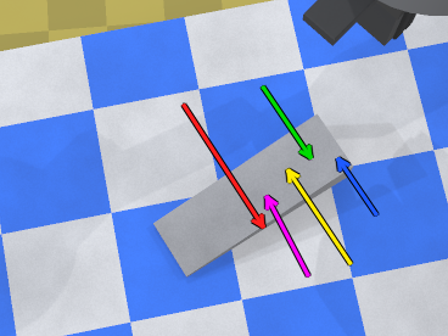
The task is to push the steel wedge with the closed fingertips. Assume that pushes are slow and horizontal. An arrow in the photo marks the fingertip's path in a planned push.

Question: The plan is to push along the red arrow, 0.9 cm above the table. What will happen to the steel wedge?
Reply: It slides, and turns counterclockwise by about 50° (seen from above).
